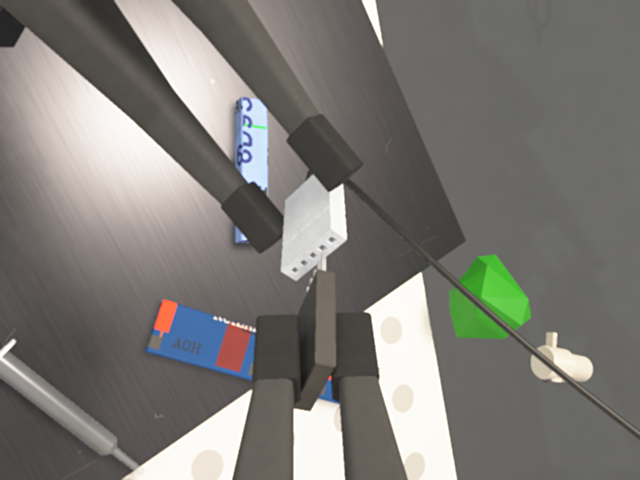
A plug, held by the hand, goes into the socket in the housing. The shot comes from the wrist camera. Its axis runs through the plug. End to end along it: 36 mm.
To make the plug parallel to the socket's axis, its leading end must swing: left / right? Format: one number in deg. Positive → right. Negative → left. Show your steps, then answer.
Leading end at (315, 270)
30 mm back along its center line: (313, 367)
If it were straight, that would be at (316, 364)
The difference has a component of 2.9 px left
At about 4.5 px/mm, that's 2.9 / 4.5 = 0.6 mm
Its rear end leans asin(0.6 / 30) = 1° that way, so its leading end points right
Answer: -1

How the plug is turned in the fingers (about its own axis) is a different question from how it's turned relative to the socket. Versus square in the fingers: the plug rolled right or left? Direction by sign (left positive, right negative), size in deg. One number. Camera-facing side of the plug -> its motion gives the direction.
-18

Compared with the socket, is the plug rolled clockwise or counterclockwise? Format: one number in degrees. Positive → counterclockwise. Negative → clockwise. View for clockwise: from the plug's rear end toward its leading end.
+26

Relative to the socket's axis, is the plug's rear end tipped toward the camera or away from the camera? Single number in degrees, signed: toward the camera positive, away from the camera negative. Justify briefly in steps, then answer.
If it were straight, the plug would be seen about 43° from end-on
It's seen about 45° from end-on
Its rear end leans 45 - 43 = 2° away from the camera, so its leading end points toward the camera
Answer: -2

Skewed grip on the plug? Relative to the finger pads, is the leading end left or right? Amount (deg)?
3° right

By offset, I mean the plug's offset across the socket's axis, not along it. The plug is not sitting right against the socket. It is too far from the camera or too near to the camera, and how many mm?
Too far from the camera, by 4.9 mm.

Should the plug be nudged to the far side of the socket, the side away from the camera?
No
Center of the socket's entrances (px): (313, 255)
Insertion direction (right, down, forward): [0.00, -0.65, 0.76]
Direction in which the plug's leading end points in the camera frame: [0.02, -0.68, 0.73]
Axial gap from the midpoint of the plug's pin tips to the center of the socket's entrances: 0.5 mm
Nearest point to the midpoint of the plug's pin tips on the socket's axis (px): (313, 257)
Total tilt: 2°
